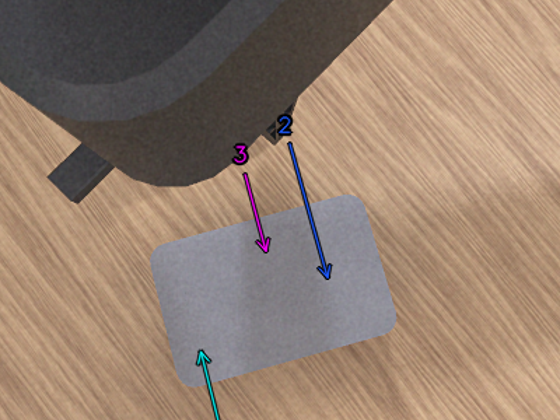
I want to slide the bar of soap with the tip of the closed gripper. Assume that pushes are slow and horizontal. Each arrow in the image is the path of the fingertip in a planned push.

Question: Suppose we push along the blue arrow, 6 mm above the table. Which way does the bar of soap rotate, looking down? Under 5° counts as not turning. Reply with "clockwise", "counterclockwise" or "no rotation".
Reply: clockwise
